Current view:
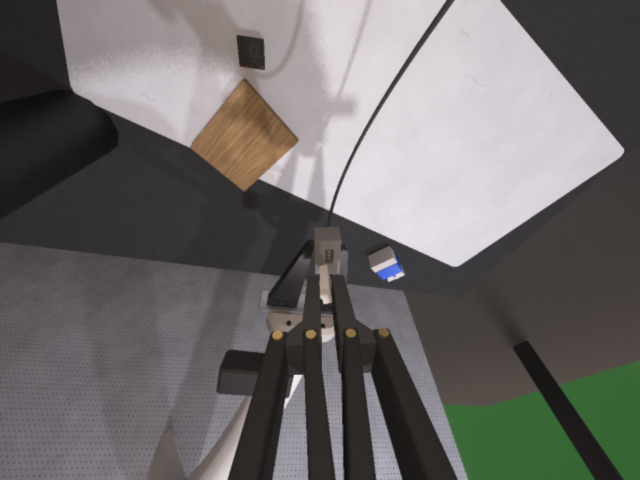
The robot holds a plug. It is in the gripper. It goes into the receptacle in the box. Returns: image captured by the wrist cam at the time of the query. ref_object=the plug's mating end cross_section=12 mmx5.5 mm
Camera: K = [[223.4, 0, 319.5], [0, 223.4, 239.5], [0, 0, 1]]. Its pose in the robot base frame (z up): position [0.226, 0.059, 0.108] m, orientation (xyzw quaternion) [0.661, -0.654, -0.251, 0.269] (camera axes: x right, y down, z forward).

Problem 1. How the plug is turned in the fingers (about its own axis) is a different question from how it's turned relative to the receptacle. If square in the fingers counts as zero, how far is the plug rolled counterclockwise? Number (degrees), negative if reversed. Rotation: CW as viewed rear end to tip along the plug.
11

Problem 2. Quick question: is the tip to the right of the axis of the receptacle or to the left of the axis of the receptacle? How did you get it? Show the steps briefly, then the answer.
Tip at (324, 271), receptacle at (329, 256)
Gap along the axis ≈ 4.1 mm
Pushed straight in, it lands at (324, 267)
Its miss has a component of 5.7 px left
Scale that way ≈ 1.36 px/mm
Offset = 5.7 / 1.36 = 4.2 mm
So: Left

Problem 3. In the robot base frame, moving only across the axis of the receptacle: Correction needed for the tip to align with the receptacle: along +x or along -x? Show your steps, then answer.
Move right ≈ 4.2 mm, along [0.10, -0.99, -0.03]
Move to the far side ≈ -9.7 mm, along [-0.98, -0.10, 0.20]
x: 4.2 × 0.1 + -9.7 × -0.98 = 9.9 mm
So: +x

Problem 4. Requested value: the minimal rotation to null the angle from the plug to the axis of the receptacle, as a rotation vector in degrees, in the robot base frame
[0, 2, 0]

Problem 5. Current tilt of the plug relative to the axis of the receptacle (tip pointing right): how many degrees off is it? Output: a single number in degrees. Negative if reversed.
0

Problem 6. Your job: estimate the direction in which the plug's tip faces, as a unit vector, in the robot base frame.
[-0.16, 0.01, -0.99]

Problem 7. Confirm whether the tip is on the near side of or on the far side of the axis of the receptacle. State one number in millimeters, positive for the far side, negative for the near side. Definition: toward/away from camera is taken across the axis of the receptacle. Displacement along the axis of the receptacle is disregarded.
9.7

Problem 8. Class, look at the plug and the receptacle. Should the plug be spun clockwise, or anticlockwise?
clockwise

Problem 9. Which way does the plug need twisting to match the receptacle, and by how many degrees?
Clockwise, 11°

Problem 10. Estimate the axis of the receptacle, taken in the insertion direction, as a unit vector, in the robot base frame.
[-0.20, 0.01, -0.98]

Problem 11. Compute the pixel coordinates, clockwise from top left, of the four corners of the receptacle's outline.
(325, 249), (333, 249), (333, 263), (325, 263)

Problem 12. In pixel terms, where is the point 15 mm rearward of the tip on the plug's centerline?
(325, 286)

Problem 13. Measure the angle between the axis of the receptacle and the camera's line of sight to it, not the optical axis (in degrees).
36

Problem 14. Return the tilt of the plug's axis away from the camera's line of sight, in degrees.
42

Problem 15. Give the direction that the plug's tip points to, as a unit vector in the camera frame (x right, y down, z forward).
[-0.03, -0.56, 0.83]

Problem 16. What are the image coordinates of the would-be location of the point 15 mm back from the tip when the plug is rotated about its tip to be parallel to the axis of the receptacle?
(325, 285)

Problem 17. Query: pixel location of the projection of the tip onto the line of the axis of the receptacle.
(329, 260)
